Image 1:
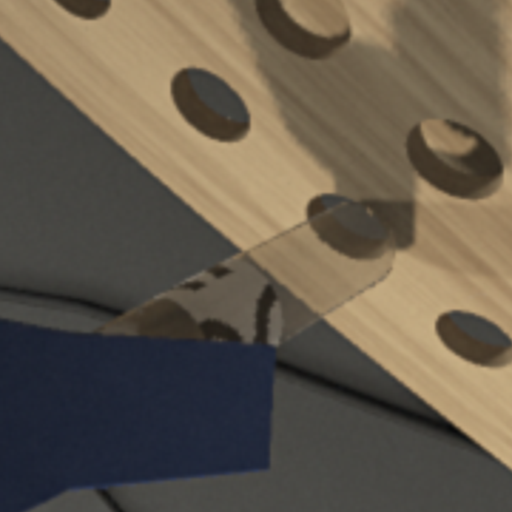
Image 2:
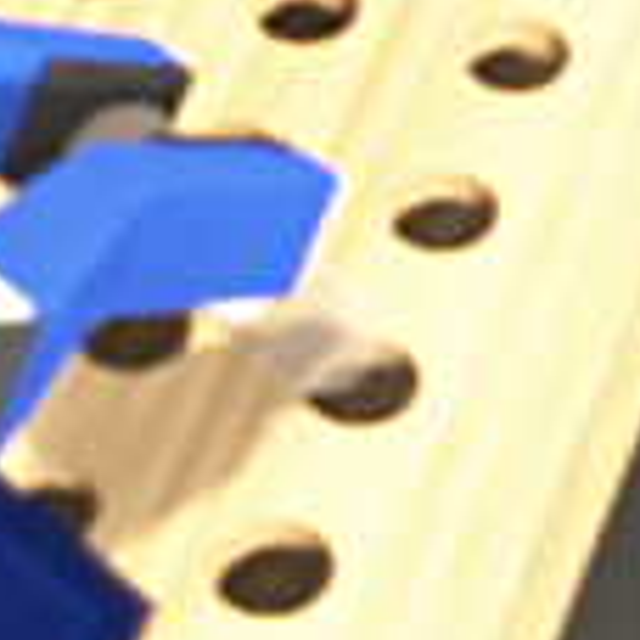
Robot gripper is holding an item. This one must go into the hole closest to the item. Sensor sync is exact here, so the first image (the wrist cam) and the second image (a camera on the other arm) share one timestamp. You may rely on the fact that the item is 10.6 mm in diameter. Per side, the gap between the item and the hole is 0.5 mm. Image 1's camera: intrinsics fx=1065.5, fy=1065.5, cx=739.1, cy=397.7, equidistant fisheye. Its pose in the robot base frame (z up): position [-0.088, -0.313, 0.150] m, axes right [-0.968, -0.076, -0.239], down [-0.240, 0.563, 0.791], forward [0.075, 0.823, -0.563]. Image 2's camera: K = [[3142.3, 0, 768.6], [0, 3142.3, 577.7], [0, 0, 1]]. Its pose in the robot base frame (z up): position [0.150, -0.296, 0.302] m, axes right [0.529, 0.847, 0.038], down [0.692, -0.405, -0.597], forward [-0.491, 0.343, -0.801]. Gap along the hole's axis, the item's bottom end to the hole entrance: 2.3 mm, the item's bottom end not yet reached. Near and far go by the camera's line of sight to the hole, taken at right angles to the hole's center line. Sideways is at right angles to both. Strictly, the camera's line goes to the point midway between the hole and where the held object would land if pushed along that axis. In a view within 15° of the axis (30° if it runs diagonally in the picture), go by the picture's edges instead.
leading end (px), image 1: (363,241)
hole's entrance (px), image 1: (346,228)
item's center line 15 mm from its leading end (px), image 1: (283,285)
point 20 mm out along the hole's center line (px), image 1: (270,353)
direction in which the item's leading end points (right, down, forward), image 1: [0.31, -0.43, 0.85]
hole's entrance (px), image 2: (362,381)
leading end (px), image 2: (330,343)
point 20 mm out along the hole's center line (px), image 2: (347,236)
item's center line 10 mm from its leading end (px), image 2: (287,306)
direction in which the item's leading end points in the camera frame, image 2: [0.26, 0.26, 0.93]
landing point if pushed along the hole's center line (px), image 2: (332,359)
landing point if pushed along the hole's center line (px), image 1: (371,227)

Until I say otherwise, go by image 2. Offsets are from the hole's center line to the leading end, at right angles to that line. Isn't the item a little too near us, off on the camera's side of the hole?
No

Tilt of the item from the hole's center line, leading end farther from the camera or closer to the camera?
farther

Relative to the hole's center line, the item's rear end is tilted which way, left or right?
left
